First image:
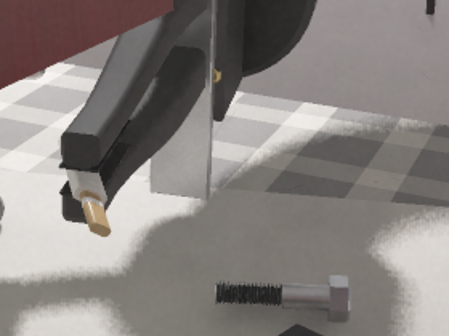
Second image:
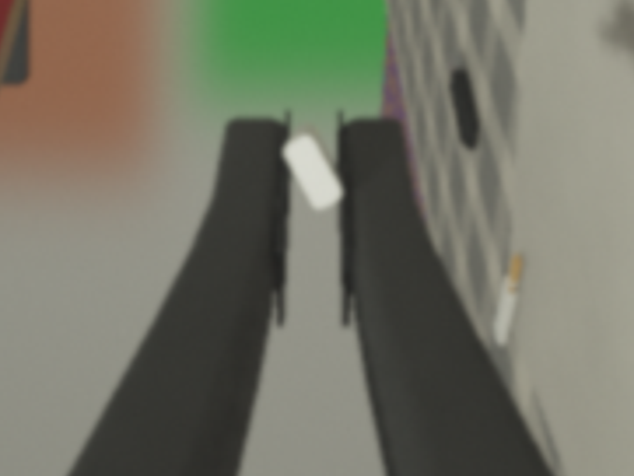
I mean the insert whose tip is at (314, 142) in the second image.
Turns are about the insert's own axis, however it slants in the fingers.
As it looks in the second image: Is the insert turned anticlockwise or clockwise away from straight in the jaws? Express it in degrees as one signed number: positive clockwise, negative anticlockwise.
-30
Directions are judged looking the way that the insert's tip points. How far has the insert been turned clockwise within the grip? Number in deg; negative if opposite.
-30
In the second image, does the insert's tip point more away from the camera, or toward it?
Away
